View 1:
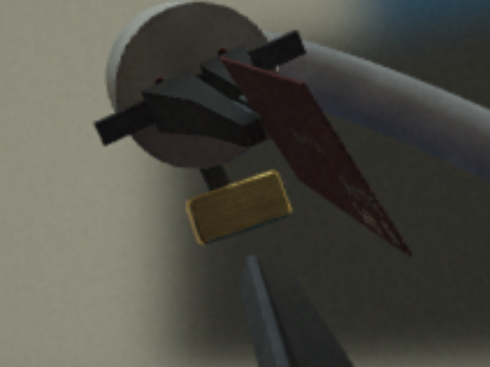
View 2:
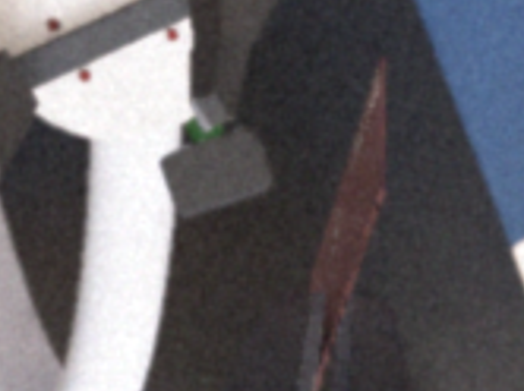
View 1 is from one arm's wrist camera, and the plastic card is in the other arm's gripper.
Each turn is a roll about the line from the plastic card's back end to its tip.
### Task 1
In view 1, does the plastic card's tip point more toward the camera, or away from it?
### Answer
Toward

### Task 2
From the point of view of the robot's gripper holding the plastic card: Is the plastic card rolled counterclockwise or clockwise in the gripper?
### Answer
Clockwise
